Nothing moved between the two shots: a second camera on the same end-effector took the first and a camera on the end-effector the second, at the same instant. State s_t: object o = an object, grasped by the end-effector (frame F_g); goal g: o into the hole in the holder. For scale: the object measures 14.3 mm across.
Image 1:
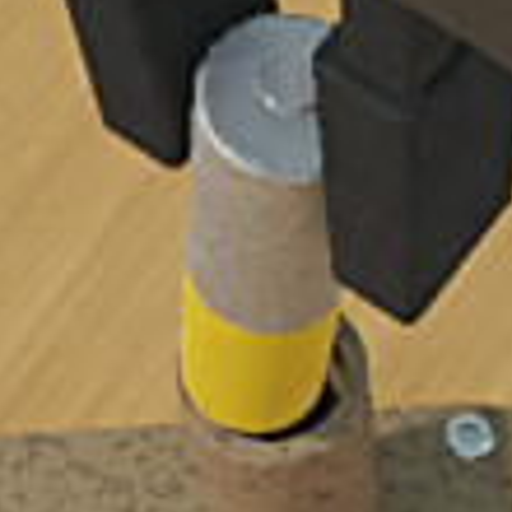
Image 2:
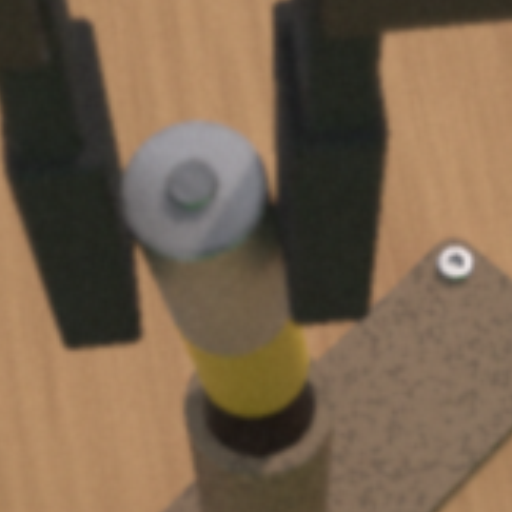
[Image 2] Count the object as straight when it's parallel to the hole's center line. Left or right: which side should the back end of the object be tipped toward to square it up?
Right
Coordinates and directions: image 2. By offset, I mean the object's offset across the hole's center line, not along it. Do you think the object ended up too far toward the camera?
No
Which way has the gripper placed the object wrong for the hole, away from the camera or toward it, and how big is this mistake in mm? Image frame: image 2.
Away from the camera, 2.7 mm.
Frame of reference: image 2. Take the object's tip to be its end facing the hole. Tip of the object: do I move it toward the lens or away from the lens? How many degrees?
Toward the lens, 6°
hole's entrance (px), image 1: x=272, y=373
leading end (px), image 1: x=252, y=367
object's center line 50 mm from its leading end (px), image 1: x=292, y=92
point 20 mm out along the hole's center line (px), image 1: x=256, y=290
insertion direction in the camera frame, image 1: [-0.01, 0.28, 0.96]
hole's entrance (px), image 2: x=259, y=404
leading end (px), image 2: x=254, y=363
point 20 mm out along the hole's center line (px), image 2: x=255, y=336
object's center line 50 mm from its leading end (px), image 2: x=193, y=188
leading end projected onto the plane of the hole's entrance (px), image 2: x=255, y=386
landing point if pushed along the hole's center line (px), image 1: x=258, y=393
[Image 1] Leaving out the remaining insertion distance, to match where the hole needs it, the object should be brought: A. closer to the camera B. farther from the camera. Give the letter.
B
